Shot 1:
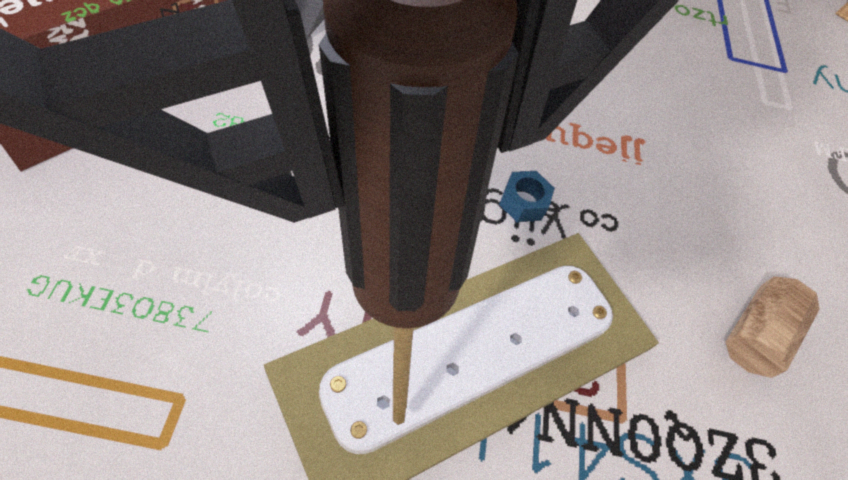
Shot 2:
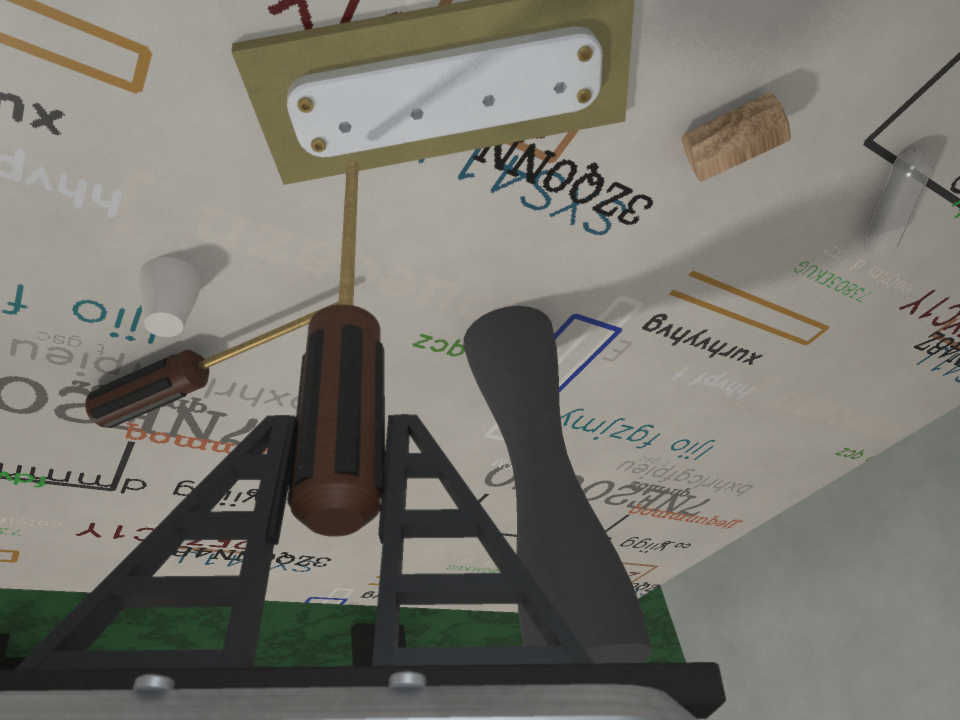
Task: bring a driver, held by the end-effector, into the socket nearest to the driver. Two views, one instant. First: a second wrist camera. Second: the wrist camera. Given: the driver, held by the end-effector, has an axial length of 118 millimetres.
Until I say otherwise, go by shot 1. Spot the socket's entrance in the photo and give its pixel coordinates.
(383, 402)

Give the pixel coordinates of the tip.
(398, 418)

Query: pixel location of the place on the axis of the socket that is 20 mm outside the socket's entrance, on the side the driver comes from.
(390, 378)

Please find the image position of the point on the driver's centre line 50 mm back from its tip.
(403, 333)

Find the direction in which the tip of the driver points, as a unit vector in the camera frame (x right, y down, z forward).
[-0.05, 0.56, 0.83]

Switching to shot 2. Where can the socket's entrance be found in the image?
(345, 127)

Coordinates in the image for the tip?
(352, 164)

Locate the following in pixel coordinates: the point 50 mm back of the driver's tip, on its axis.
(347, 275)

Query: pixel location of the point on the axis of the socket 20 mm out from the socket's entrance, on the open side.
(348, 168)

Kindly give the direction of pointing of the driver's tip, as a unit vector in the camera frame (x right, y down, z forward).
[-0.10, -0.73, 0.68]

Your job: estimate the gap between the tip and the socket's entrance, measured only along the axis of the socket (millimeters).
8.2 mm

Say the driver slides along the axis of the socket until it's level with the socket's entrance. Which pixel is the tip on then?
(351, 148)

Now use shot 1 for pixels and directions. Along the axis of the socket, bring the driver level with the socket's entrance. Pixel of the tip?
(395, 426)

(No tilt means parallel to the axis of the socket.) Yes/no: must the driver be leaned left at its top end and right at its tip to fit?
no

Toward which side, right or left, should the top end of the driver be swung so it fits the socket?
right

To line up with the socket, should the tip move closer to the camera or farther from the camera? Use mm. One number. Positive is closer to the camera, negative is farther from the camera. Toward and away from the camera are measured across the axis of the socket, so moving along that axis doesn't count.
-4.9

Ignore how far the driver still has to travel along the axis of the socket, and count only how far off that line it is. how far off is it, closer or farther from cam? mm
closer, 4.9 mm

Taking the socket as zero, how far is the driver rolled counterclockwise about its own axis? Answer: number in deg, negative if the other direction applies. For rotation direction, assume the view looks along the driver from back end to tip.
-5.8

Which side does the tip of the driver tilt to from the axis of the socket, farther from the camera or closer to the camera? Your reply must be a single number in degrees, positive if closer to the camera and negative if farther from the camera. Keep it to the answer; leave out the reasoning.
+0.4

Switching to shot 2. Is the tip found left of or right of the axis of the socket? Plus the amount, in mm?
Right, 1.3 mm

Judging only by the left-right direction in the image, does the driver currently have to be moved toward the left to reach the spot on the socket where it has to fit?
Yes

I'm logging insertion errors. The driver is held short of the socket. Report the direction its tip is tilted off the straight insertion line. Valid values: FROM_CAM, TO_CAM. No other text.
FROM_CAM

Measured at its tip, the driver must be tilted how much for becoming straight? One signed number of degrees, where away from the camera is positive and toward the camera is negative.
-3.6°
